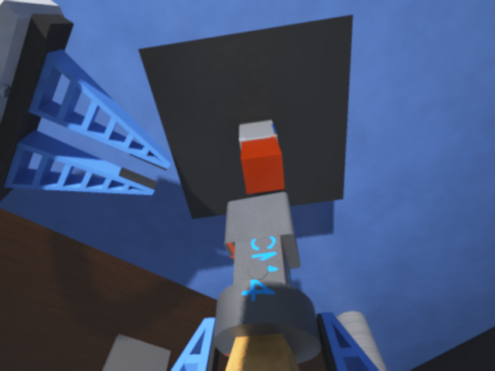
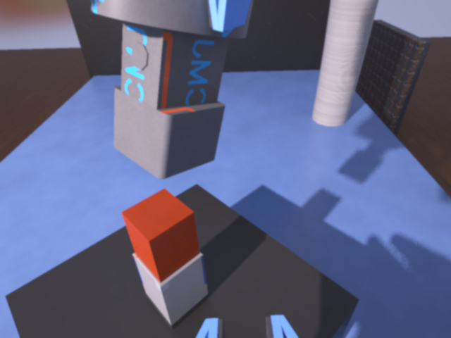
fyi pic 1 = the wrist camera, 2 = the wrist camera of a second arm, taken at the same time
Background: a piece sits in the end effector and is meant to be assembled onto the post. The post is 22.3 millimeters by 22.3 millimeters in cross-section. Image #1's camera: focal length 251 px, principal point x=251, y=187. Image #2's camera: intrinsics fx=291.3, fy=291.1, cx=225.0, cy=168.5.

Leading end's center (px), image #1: x=262, y=215
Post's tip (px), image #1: x=263, y=174
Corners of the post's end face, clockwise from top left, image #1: x=241, y=159, x=281, y=153, x=284, y=189, x=246, y=194
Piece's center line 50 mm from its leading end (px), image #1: x=268, y=330
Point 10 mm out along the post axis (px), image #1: x=265, y=183
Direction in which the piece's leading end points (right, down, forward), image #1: [-0.01, -0.70, 0.71]
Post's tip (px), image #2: x=157, y=212
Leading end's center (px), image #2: x=165, y=153
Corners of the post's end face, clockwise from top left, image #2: x=121, y=212, x=164, y=188, x=194, y=212, x=148, y=241
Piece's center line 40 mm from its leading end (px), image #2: x=178, y=40
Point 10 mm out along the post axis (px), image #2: x=153, y=194
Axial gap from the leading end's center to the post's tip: 0.028 m
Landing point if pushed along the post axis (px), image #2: x=175, y=207
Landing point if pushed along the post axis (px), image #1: x=259, y=186

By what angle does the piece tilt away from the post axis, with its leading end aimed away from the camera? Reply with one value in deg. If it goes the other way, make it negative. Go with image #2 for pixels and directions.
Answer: -4

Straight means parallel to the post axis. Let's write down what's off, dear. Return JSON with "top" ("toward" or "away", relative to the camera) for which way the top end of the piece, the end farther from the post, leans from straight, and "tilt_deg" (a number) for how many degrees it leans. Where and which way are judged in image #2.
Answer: {"top": "away", "tilt_deg": 4}

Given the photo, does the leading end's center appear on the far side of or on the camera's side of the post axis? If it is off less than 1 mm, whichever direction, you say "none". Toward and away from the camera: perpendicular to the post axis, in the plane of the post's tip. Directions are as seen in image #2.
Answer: none

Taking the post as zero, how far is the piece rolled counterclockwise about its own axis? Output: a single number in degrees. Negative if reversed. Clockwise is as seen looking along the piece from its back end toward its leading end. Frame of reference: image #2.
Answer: 7

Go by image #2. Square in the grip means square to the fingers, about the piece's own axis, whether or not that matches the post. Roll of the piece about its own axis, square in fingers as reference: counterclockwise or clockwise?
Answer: Counterclockwise

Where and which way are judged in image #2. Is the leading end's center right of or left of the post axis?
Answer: Right

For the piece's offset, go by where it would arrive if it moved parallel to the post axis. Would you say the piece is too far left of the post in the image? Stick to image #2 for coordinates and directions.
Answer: No

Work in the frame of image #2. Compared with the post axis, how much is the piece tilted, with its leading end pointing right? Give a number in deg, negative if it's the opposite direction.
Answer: -15

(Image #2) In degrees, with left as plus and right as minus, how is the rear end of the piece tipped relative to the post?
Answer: -15°
